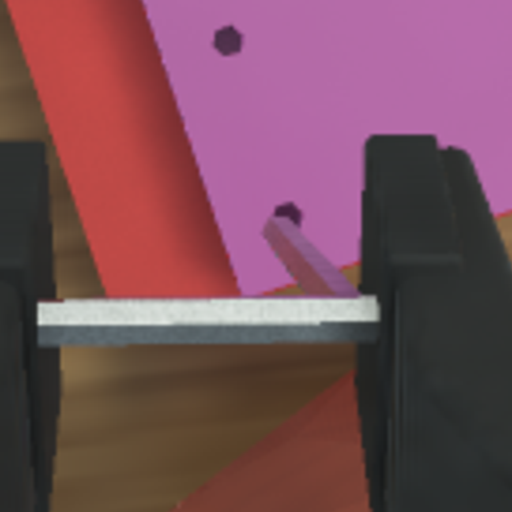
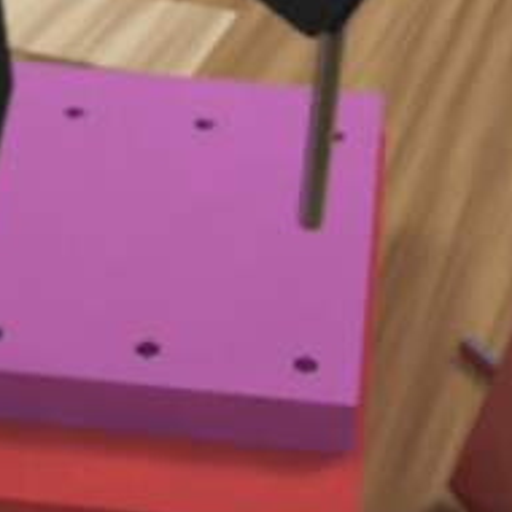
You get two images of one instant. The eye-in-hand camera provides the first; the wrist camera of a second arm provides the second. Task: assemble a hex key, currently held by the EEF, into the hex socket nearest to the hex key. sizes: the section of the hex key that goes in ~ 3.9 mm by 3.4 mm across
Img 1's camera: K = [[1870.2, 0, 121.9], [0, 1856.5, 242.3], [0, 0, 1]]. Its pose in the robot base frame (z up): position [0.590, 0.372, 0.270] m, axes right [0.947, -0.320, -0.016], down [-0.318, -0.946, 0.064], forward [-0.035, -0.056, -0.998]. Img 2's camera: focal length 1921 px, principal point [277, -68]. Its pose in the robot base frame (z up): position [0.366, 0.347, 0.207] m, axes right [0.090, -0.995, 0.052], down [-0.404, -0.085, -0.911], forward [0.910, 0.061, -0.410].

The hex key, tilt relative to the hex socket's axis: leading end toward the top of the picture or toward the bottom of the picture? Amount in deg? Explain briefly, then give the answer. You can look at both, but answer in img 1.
Leading end at [277, 231]
50 mm back along its center line: [324, 287]
If it were straight, that would be at [316, 264]
The difference has a component of 22.4 px toward the bottom of the picture
At about 11.33 px/mm, that's 22.4 / 11.33 = 2.0 mm
Its back end leans asin(2.0 / 50) = 2° that way, so its leading end points toward the top of the picture
Answer: 2° up

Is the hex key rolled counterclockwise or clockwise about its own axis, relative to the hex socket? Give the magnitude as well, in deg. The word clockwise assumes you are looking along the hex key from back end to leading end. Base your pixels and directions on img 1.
Unclear from this view: probably between 24° clockwise and 5° counterclockwise. I'd look again from closer, or from another side.

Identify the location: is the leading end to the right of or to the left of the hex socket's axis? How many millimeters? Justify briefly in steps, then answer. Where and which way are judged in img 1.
Leading end at [277, 231], hex socket at [287, 217]
Gap along the axis ≈ 26.4 mm
Pushed straight in, it lands at [264, 219]
Its miss has a component of 23.3 px left
Scale that way ≈ 7.82 px/mm
Offset = 23.3 / 7.82 = 3.0 mm
Answer: 3.0 mm left

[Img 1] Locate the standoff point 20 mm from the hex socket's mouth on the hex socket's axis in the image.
[299, 226]

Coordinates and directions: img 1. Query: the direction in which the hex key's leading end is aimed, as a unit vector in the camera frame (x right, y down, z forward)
[0.00, -0.10, 0.99]

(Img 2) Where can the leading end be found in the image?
[309, 224]

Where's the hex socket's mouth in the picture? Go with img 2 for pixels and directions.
[305, 364]

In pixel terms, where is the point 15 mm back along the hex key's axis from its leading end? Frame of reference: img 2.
[320, 134]

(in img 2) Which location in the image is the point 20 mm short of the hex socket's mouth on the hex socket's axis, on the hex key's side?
[313, 252]

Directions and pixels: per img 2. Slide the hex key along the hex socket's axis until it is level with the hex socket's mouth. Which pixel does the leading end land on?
[299, 375]

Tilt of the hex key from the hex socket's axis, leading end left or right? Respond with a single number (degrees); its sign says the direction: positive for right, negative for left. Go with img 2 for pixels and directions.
-2
